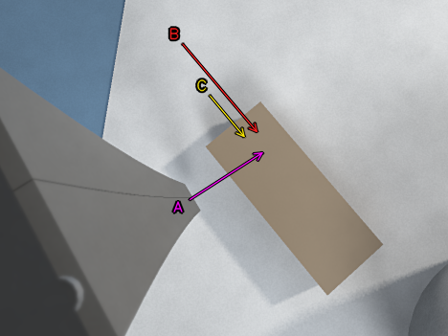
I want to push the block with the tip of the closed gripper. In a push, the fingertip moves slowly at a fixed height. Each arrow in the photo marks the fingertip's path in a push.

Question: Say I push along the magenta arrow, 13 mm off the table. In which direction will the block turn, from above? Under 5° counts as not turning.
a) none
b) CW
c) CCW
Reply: b
